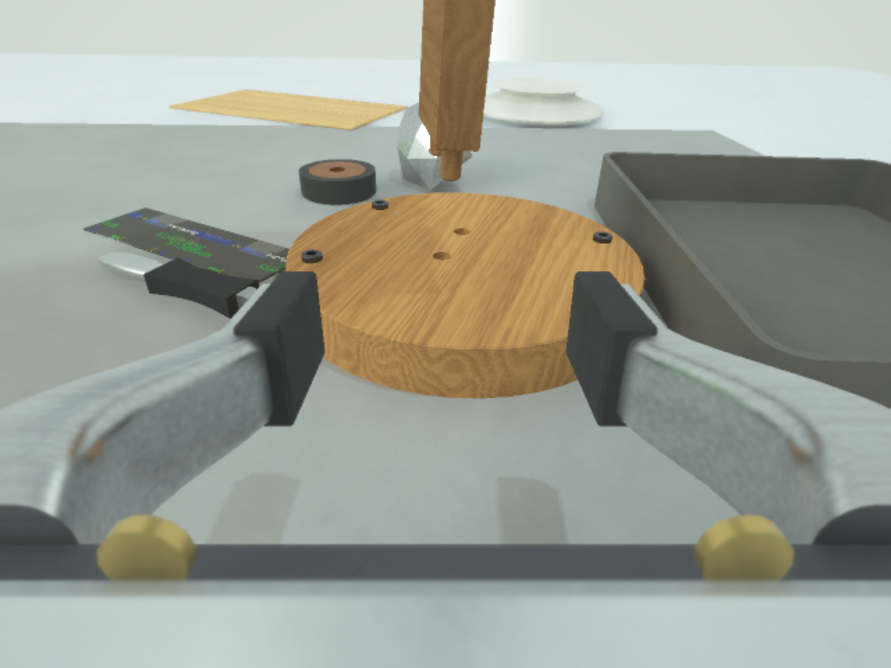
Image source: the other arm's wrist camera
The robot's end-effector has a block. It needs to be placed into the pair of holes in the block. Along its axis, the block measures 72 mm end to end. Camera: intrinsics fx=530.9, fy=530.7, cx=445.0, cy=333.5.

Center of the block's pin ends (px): [443, 165]
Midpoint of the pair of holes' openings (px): [452, 243]
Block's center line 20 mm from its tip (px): [449, 80]
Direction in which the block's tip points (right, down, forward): [-0.07, 0.82, 0.56]
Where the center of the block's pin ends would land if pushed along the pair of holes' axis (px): [441, 268]
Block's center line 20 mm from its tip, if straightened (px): [445, 79]

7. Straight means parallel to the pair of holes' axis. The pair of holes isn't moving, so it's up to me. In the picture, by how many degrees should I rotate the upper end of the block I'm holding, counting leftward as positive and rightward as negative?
3°

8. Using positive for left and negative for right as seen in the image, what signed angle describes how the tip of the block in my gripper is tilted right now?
3°

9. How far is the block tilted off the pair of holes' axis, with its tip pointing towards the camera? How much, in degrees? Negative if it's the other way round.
-1

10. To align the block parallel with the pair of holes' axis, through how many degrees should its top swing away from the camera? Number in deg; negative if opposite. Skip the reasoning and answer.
1

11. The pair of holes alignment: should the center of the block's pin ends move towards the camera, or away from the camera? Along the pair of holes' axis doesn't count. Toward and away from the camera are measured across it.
Away

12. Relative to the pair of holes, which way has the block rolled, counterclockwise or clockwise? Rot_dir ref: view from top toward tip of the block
Counterclockwise

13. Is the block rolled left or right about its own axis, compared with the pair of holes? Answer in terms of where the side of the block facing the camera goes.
Right

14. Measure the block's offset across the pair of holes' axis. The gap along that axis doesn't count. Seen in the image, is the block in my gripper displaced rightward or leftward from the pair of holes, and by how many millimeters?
Leftward, 3 mm

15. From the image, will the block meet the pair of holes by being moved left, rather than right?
No
